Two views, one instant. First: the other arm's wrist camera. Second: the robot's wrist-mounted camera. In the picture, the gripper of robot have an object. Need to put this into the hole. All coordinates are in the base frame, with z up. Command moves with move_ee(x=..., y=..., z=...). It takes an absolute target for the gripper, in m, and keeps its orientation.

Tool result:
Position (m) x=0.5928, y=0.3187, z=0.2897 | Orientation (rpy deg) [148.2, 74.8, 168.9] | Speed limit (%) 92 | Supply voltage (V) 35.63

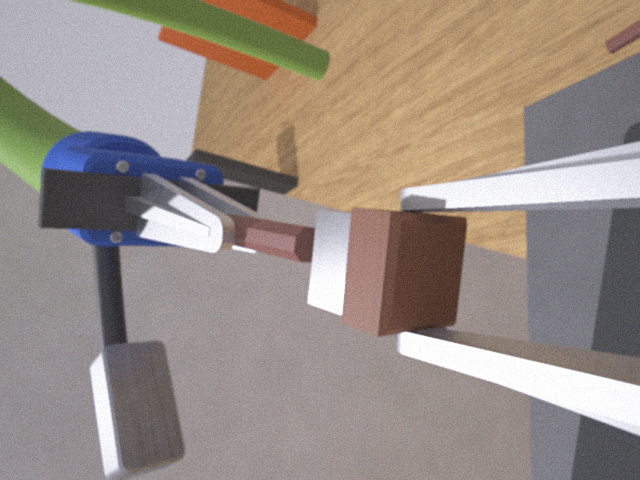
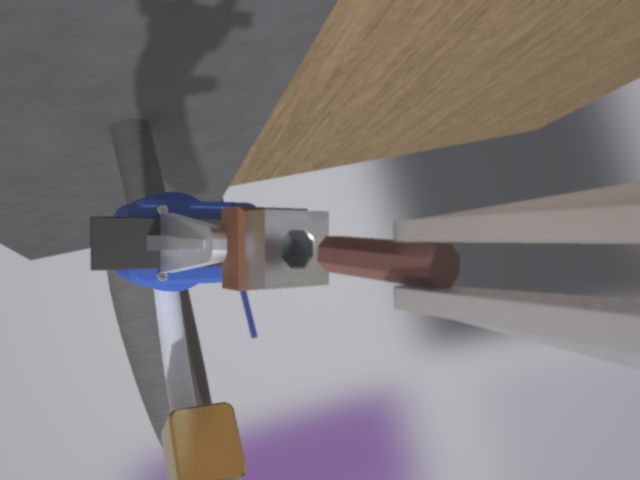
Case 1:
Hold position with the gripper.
move_ee(x=0.5928, y=0.3187, z=0.2897)
